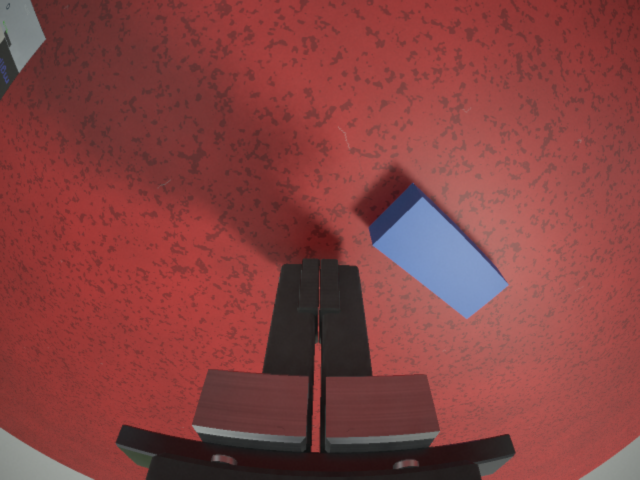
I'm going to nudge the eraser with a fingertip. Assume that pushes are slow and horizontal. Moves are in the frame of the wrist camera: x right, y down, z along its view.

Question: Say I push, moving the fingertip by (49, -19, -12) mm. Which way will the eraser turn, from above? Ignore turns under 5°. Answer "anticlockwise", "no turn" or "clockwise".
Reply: clockwise

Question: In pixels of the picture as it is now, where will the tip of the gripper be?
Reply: (461, 222)

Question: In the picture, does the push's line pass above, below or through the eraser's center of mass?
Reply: Above it

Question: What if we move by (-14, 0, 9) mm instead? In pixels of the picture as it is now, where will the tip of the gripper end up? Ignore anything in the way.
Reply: (283, 273)

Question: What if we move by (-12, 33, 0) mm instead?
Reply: (287, 361)
